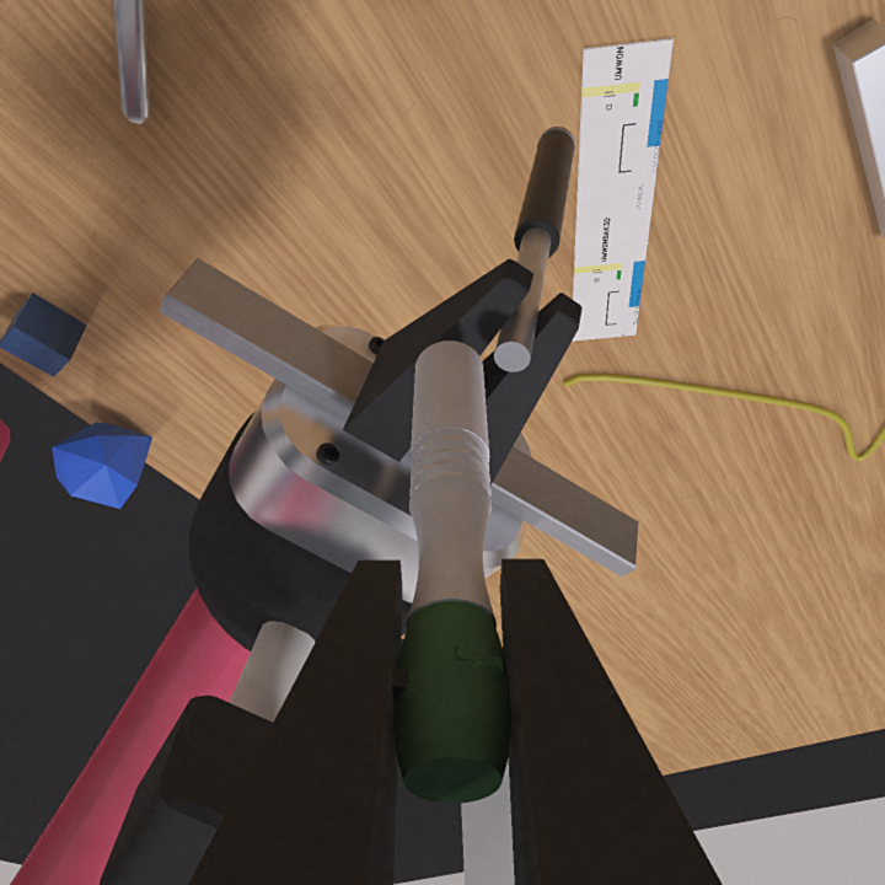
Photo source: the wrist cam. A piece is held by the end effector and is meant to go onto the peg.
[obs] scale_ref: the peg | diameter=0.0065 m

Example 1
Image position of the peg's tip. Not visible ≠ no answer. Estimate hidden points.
(512, 357)

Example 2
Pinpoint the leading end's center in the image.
(449, 368)

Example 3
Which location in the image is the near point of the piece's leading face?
(455, 340)

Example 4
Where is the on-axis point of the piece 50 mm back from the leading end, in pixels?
(451, 586)

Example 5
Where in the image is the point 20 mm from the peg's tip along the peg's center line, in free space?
(497, 428)

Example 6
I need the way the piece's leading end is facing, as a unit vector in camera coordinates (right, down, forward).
[0.00, -0.64, 0.77]

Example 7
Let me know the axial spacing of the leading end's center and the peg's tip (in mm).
2.4 mm

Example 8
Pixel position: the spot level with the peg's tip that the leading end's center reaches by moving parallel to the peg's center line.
(451, 361)

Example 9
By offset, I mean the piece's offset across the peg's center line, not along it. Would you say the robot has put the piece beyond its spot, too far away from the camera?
Yes

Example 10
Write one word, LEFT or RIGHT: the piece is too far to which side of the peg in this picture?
LEFT

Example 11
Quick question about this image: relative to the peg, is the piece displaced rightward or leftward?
It's displaced leftward.

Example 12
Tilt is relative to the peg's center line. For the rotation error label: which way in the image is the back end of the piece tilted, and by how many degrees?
Right, 10°

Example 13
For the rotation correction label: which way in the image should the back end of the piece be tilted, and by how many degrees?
Left, 10°

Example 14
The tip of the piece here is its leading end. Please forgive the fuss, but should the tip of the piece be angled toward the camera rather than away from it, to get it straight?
Yes

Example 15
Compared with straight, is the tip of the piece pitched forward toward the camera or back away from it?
The tip is pitched back away from the camera.
